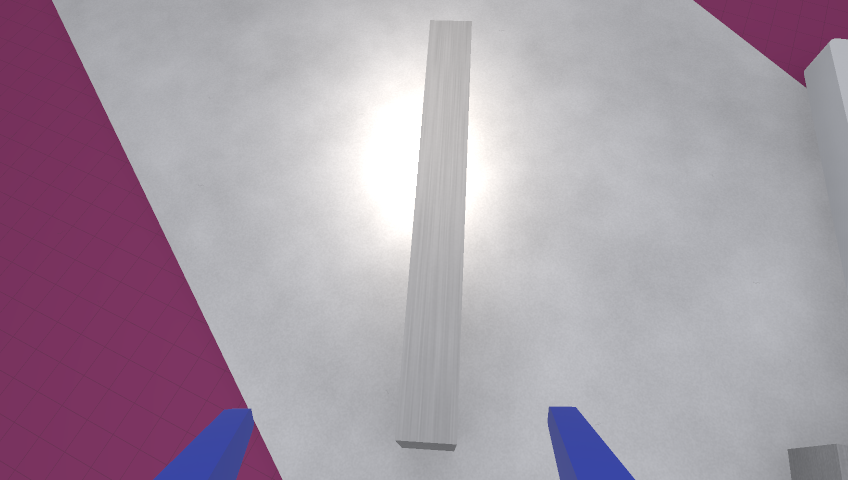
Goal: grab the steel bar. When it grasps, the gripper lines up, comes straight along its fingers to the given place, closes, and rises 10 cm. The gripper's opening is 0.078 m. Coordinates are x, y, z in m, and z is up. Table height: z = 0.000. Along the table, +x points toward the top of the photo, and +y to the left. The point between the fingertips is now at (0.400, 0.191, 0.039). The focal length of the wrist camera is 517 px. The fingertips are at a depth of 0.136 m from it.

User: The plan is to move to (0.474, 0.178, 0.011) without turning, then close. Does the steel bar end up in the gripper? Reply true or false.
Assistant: true

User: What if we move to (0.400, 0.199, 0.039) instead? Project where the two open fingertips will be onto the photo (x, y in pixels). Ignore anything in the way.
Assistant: (222, 415) and (517, 413)

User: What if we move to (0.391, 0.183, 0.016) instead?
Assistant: (300, 456) and (562, 455)

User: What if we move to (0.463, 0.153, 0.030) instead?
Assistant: (401, 218) and (637, 215)

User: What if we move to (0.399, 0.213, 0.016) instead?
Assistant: (203, 427) and (458, 426)

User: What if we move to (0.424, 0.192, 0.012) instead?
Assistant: (286, 350) and (521, 348)

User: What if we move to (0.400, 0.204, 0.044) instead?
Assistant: (196, 413) and (499, 411)

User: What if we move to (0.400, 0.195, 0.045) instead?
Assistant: (227, 413) and (532, 411)
